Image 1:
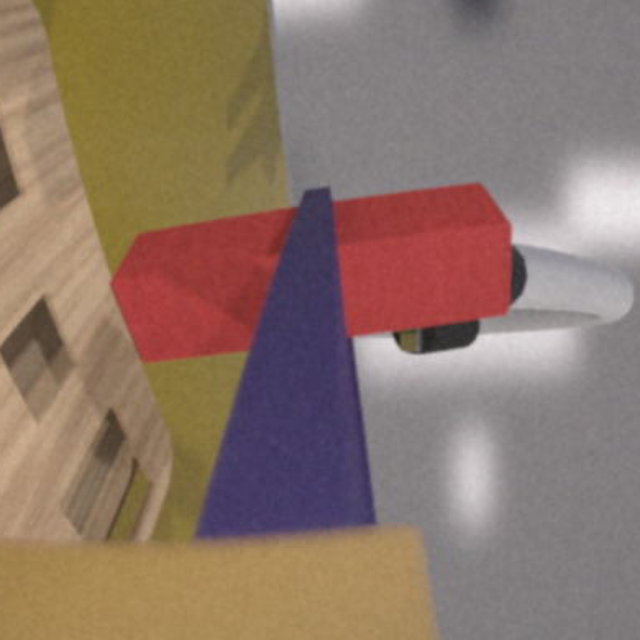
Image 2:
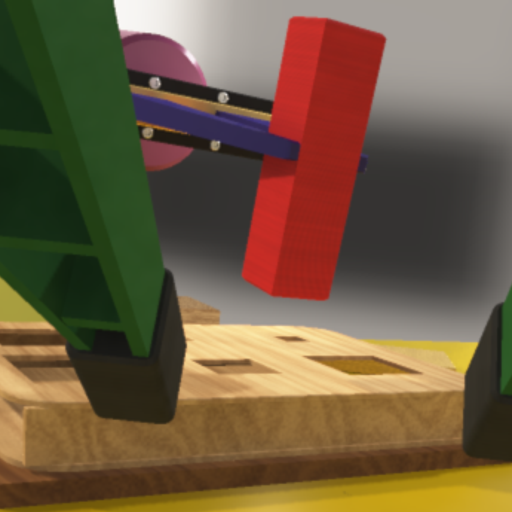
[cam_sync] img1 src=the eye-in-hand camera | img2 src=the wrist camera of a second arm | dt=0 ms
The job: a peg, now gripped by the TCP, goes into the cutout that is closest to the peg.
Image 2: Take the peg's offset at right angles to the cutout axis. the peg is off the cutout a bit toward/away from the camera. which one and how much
toward, 2.8 mm

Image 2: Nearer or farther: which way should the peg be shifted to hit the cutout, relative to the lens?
Farther

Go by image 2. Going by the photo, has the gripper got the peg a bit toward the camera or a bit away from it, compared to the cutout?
A bit toward the camera, 2.8 mm.

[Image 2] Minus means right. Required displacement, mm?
15.9 mm

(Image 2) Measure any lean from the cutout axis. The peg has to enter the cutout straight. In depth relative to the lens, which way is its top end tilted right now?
Toward the lens

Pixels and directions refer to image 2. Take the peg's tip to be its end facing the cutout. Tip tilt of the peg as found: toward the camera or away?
As found, the tip is tilted 5° away from the camera.

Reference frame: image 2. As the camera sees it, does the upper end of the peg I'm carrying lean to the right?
Yes

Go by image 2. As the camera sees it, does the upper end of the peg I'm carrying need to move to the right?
No

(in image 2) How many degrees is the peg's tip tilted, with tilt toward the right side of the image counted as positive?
-6°
